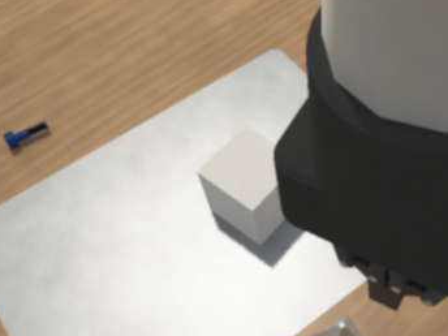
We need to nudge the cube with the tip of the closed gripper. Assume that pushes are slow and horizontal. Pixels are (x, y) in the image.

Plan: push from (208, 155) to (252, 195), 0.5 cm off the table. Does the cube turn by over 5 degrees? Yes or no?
No
